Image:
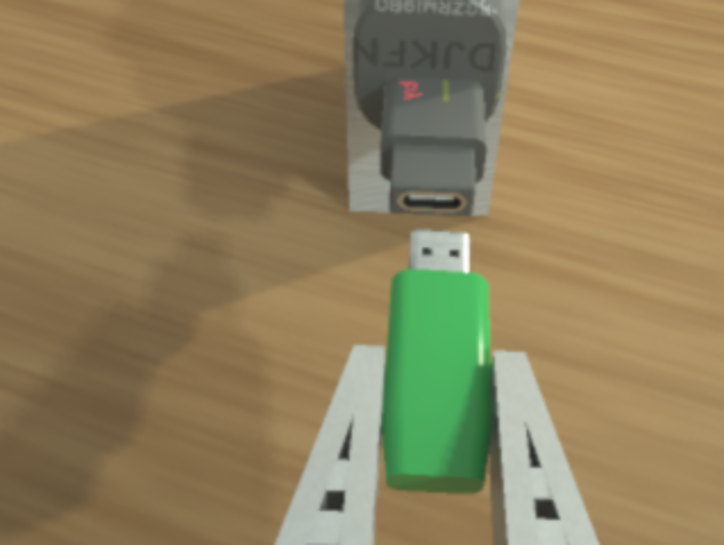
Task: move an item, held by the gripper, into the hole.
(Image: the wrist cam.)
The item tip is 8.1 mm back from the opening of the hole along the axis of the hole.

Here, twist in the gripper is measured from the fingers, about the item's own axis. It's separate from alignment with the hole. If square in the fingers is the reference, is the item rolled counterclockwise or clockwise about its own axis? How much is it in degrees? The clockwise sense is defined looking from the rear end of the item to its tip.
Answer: 2 degrees clockwise
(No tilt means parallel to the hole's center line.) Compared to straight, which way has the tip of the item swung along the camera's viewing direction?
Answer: Toward the camera
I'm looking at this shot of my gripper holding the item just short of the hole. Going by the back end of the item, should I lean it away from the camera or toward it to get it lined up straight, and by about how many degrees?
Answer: Toward the camera, 6°
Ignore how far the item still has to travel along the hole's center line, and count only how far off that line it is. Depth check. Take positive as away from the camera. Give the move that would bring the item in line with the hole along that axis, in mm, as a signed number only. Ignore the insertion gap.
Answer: +3
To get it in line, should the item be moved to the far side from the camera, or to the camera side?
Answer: To the far side from the camera, 3 mm.
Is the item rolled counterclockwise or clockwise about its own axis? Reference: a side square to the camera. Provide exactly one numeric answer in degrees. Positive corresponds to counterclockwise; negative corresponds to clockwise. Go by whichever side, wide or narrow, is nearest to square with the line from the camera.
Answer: -4
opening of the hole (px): (431, 201)
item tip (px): (440, 234)
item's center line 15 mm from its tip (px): (438, 345)
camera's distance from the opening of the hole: 11.5 cm
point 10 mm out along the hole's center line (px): (431, 260)
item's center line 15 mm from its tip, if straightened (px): (440, 338)
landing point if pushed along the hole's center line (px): (440, 187)
